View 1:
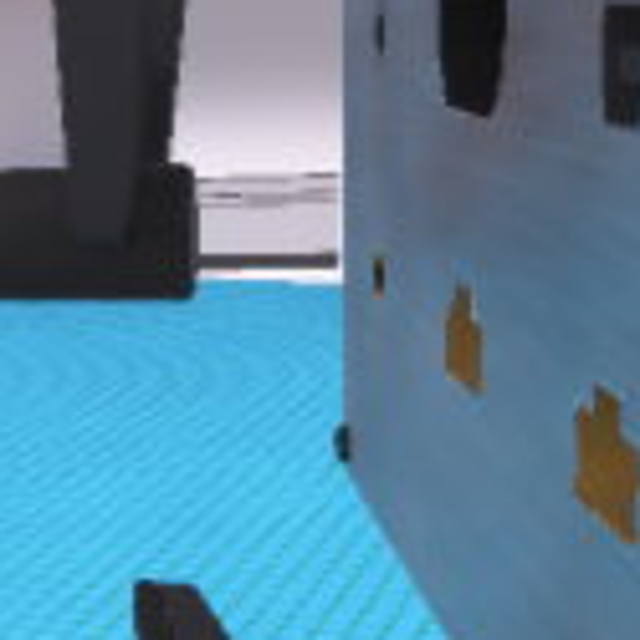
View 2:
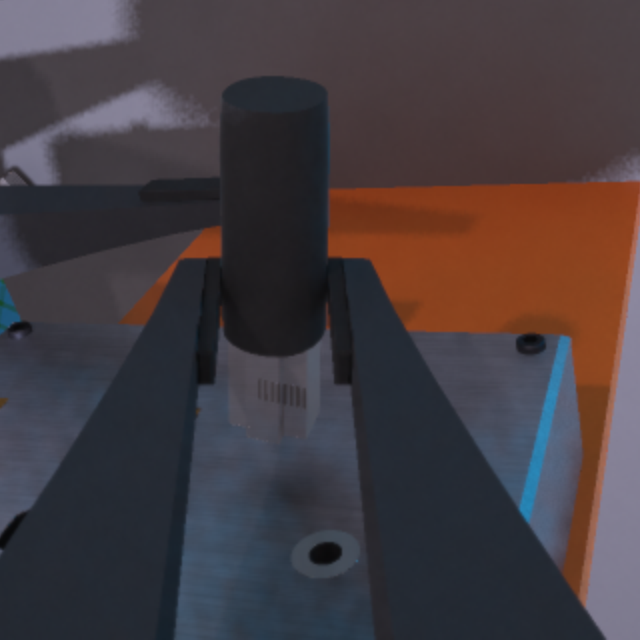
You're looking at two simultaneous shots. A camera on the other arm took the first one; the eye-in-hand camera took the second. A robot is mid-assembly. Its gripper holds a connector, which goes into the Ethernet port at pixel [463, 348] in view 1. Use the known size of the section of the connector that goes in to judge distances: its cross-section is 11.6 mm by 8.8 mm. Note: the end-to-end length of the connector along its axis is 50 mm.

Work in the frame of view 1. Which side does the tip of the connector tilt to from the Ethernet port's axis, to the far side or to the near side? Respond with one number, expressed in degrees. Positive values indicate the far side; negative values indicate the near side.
-10

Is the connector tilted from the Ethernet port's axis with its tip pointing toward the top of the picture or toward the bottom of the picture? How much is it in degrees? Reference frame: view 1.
down, 2°

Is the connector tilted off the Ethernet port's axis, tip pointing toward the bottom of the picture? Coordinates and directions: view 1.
yes

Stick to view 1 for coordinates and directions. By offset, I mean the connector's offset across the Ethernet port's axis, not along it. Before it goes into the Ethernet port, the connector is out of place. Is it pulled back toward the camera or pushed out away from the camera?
Pushed out

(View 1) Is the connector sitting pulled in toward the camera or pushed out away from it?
Pushed out away from the camera, 22.3 mm.
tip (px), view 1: x=340, y=228
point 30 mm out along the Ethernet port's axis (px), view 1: x=122, y=363
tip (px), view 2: x=274, y=419
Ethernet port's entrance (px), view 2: x=159, y=419
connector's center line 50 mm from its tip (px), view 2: x=274, y=97
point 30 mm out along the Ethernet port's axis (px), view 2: x=119, y=251
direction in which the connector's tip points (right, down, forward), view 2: [0.00, 0.93, 0.36]
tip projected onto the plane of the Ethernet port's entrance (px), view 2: x=282, y=457
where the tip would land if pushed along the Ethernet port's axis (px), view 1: x=405, y=225

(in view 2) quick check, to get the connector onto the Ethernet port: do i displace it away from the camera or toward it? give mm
away from the camera, 18.6 mm

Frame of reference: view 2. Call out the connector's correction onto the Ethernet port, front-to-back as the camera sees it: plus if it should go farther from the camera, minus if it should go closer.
+18.6 mm

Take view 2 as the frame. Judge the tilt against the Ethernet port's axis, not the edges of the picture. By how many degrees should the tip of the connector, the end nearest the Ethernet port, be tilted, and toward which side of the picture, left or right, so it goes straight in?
9° to the right

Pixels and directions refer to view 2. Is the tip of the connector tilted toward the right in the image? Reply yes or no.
no
